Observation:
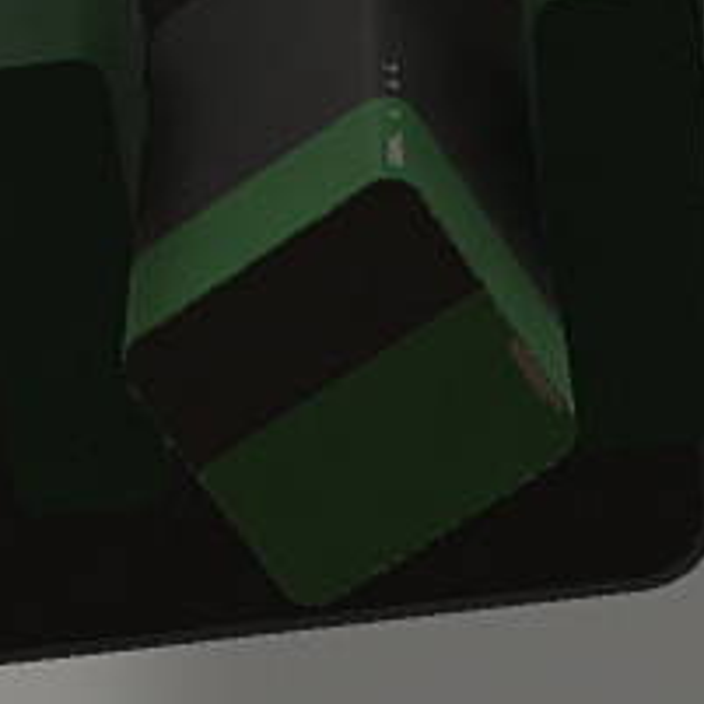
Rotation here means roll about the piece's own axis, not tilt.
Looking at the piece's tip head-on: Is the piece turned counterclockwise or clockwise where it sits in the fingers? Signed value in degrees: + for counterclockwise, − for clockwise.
27
